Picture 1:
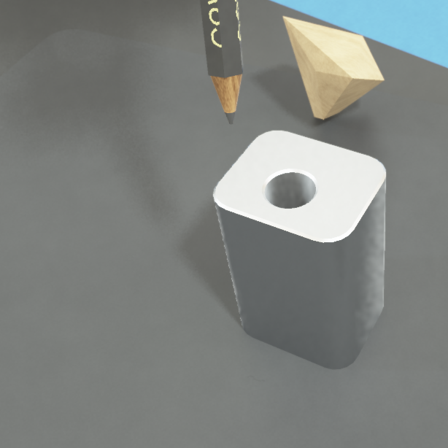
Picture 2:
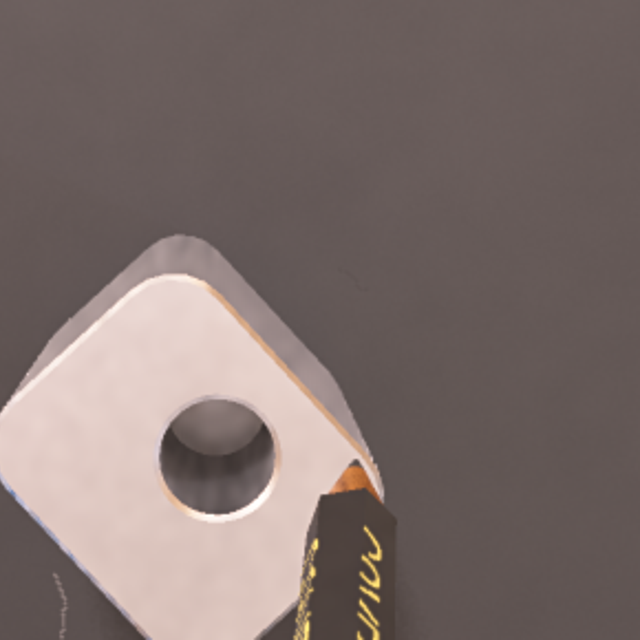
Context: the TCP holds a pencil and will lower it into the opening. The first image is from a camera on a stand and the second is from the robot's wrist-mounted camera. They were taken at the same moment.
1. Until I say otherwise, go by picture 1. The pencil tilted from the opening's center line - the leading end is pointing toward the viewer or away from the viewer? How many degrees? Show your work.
If it were straight, the pencil would be seen about 51° from end-on
It's seen about 68° from end-on
Its tail end leans 68 - 51 = 17° away from the viewer, so its leading end points toward the viewer
Final answer: 17° toward
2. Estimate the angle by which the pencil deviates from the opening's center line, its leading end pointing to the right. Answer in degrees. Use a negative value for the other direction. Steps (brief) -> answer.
Leading end at [231, 123]
20 mm back along its center line: [223, 44]
If it were straight, that would be at [219, 56]
The difference has a component of 5.2 px to the right
At about 4.35 px/mm, that's 5.2 / 4.35 = 1.2 mm
Its tail end leans asin(1.2 / 20) = 3° that way, so its leading end points to the left
Final answer: -3
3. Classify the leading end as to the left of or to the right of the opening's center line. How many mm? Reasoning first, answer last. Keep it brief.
Leading end at [231, 123], opening at [290, 188]
Gap along the axis ≈ 34.8 mm
Pushed straight in, it lands at [248, 218]
Its miss has a component of 45.8 px to the left
Scale that way ≈ 3.49 px/mm
Offset = 45.8 / 3.49 = 13.1 mm
Final answer: 13.1 mm left
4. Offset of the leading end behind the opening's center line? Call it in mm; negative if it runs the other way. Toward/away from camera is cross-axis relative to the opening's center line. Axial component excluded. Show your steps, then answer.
Picture 1: leading end at [231, 123], opening at [290, 188]
Picture 2: leading end at [355, 462], opening at [217, 458]
Let g be the gap along the axis, d the offset away from picture 1's camera, and s the offset to the right in picture 1
s ≈ -13.1 mm
In picture 1 it looks 17.6 mm out along the axis: 0.71 g + 0.7 d + 0.03 s = 17.6
In picture 2 it looks 1.0 mm out along the axis: 0.21 g + 0.95 d - 0.23 s = 1.0
Solving: g = 35.1 mm, d = -9.9 mm
Final answer: -9.9
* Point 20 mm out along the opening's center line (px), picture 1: [284, 136]
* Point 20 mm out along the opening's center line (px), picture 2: [218, 494]
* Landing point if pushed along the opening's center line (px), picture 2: [331, 405]
